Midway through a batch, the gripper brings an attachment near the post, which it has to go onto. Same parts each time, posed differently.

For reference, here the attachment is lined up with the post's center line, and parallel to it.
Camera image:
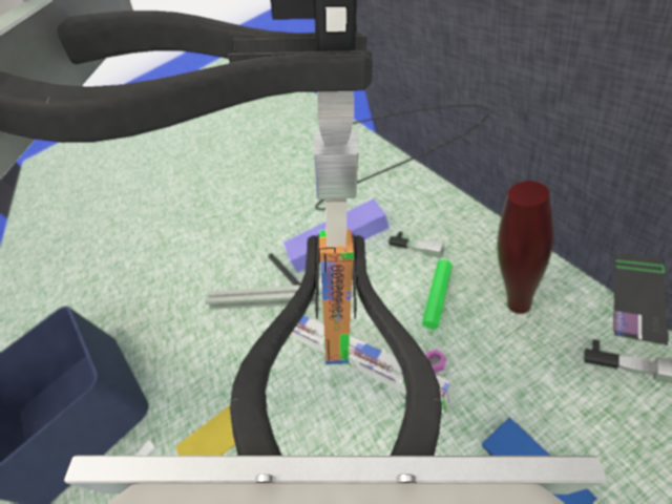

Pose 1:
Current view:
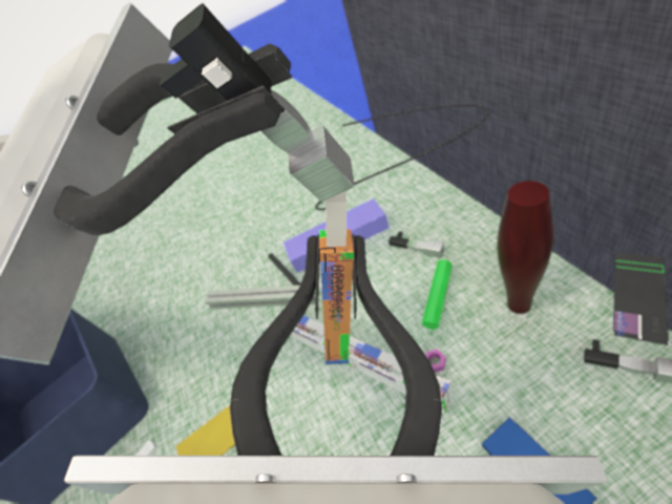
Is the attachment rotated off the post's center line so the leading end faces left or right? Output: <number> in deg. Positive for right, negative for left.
31
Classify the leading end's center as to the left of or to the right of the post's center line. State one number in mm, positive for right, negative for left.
0.0
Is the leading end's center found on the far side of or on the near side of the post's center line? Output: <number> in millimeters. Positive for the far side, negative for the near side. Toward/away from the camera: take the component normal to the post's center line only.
0.0
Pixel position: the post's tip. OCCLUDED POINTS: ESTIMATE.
(335, 195)
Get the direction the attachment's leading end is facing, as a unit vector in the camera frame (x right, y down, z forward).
[0.51, 0.39, 0.77]

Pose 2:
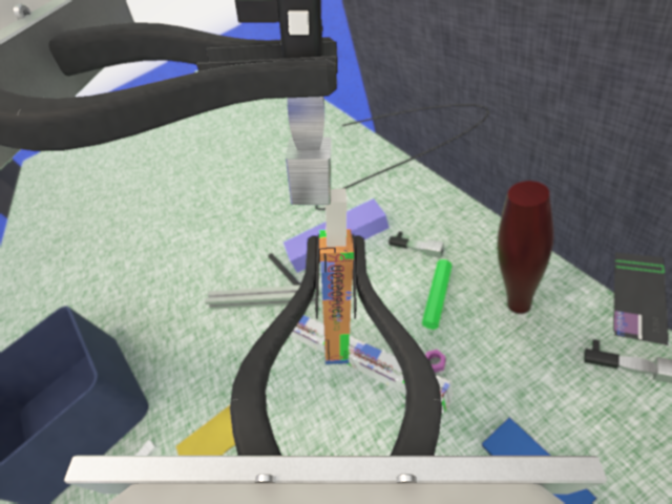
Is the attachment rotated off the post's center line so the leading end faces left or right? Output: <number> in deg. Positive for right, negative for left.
0
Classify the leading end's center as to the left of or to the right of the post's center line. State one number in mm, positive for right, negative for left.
-7.8
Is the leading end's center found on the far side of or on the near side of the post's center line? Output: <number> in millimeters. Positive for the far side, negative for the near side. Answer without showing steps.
-1.8
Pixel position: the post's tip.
(335, 195)
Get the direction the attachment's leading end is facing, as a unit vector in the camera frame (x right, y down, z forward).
[0.01, 0.71, 0.71]

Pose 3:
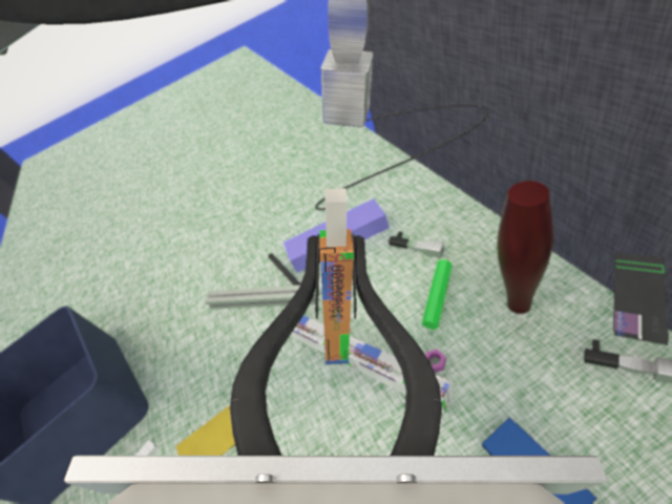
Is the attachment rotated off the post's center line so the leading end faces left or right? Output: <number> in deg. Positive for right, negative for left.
0
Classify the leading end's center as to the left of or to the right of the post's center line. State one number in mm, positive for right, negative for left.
3.2
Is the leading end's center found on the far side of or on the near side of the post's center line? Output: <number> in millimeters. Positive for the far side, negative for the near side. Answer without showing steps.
11.3
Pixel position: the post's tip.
(335, 195)
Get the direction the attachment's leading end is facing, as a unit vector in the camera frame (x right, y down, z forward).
[0.00, 0.63, 0.77]

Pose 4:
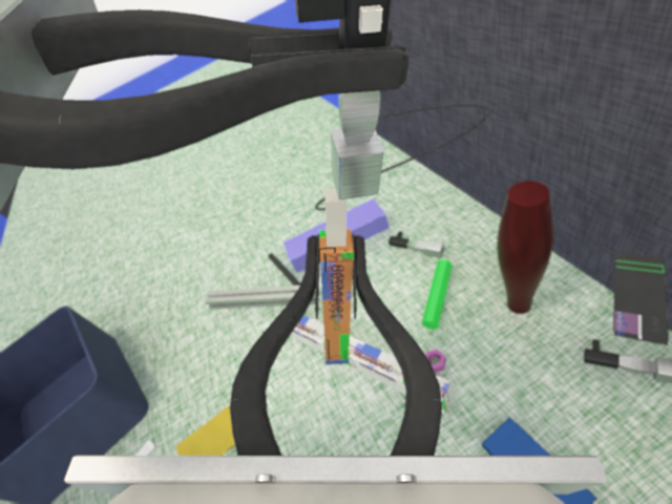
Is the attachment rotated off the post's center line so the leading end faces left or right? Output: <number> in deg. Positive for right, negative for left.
0
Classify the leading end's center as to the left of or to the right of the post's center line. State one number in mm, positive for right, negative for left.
6.0
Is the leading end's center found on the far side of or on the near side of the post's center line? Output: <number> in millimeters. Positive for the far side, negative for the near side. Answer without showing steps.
-2.1
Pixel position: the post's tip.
(335, 195)
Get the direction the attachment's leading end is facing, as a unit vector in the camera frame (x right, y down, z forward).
[0.00, 0.59, 0.80]

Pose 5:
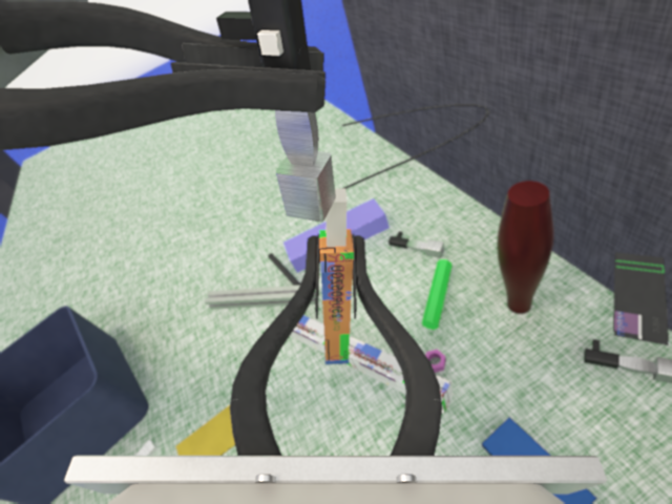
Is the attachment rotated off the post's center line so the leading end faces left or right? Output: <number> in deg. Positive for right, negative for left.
5
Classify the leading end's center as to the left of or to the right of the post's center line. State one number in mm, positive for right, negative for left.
-7.9
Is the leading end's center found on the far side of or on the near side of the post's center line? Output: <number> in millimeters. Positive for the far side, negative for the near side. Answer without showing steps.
-7.0
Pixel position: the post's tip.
(335, 195)
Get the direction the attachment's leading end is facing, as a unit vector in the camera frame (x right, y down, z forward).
[0.09, 0.67, 0.74]

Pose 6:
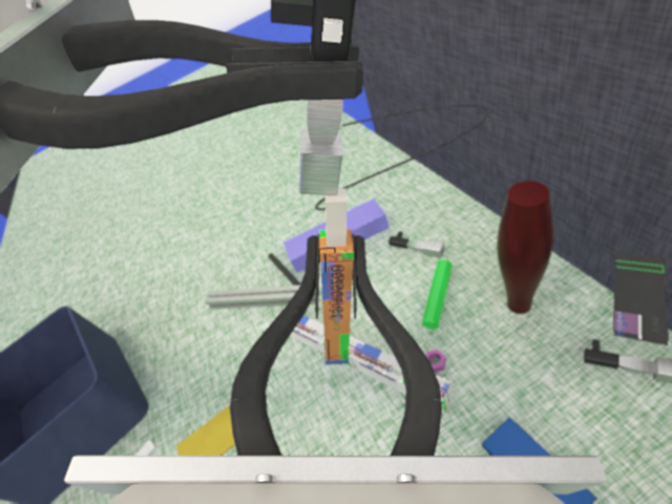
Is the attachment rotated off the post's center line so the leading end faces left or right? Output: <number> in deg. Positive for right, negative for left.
-6
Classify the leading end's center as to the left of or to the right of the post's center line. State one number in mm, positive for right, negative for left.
-5.7
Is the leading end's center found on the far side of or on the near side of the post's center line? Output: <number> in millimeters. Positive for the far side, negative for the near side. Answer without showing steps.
5.5
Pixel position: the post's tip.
(335, 195)
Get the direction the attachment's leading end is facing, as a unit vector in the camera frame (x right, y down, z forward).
[-0.10, 0.63, 0.77]

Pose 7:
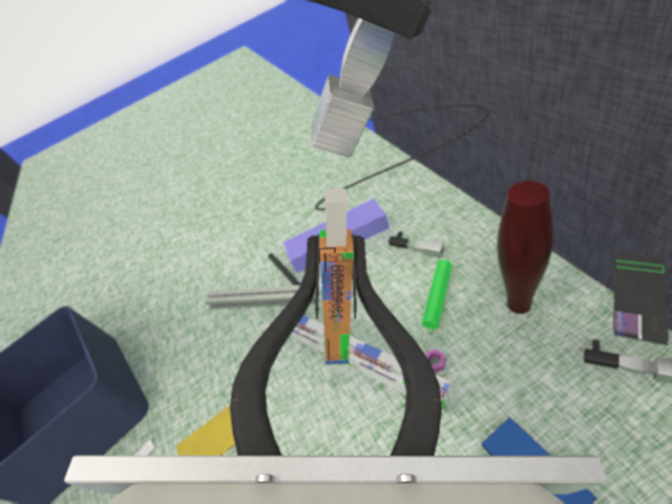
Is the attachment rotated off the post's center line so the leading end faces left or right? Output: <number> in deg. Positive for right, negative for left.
-21
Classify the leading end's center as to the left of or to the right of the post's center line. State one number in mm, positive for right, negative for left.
-1.5
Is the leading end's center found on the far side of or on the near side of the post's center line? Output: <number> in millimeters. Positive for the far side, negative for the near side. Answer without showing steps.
3.7
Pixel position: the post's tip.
(335, 195)
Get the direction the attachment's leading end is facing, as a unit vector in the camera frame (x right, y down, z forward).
[-0.35, 0.66, 0.67]
